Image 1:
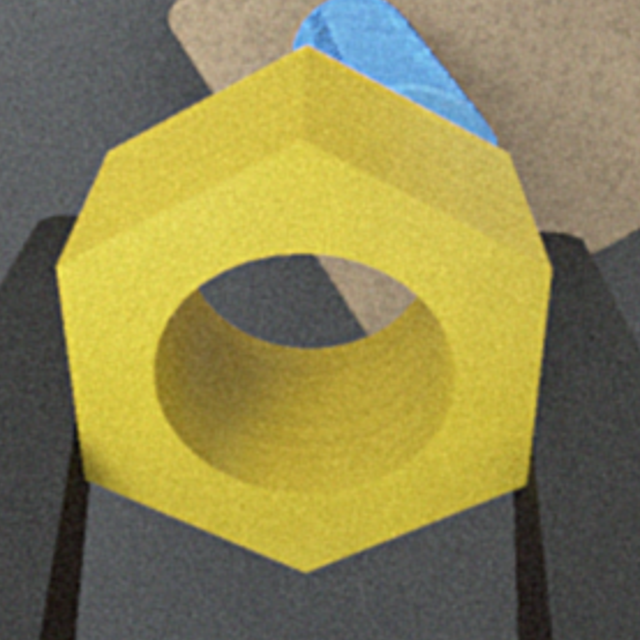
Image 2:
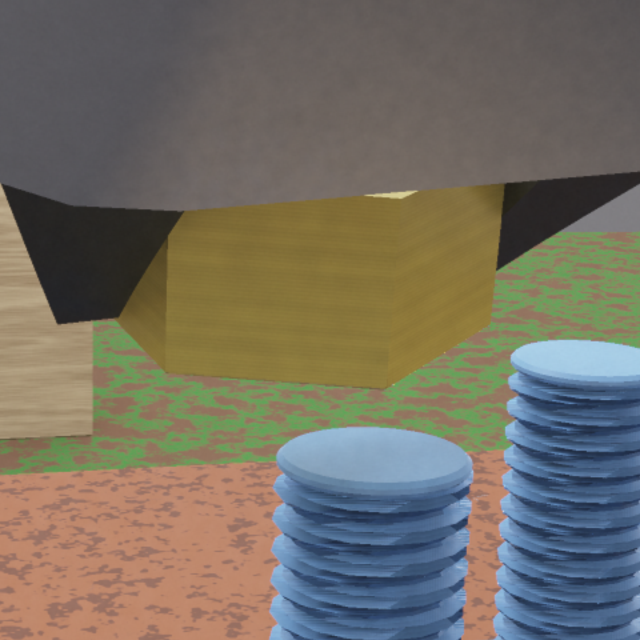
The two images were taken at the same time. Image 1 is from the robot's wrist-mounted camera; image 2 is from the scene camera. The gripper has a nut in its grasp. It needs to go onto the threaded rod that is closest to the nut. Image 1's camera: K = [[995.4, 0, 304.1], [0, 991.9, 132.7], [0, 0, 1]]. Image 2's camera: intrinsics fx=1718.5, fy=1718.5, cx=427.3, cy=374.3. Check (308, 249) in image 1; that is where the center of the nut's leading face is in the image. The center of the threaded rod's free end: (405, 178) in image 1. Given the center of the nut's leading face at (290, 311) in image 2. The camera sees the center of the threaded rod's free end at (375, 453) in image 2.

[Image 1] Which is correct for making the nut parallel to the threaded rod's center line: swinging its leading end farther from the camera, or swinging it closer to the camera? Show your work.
If it were straight, the nut would be seen about 23° from end-on
It's seen about 32° from end-on
Its back end leans 32 - 23 = 9° farther from the camera, so its leading end points closer to the camera
So: Farther
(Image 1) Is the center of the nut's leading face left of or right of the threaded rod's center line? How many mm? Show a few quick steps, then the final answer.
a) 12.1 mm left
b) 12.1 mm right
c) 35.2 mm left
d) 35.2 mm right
Leading end at (308, 249), threaded rod at (405, 178)
Gap along the axis ≈ 18.2 mm
Pushed straight on, it lands at (302, 189)
Its miss has a component of 102.2 px left
Scale that way ≈ 8.44 px/mm
Offset = 102.2 / 8.44 = 12.1 mm
So: a
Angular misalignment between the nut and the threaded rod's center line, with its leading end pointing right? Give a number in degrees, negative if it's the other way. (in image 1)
5
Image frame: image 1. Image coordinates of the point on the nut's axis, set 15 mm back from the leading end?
(305, 340)
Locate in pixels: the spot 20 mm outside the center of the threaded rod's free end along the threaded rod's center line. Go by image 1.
(431, 243)
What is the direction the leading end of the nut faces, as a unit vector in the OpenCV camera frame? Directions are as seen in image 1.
[0.02, -0.43, 0.90]
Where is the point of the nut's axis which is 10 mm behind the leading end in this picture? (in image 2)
(294, 226)
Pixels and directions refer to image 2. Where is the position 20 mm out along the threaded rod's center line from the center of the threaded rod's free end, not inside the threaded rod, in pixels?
(382, 286)
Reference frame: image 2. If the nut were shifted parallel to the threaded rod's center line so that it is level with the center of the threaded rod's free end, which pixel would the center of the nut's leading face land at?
(285, 467)
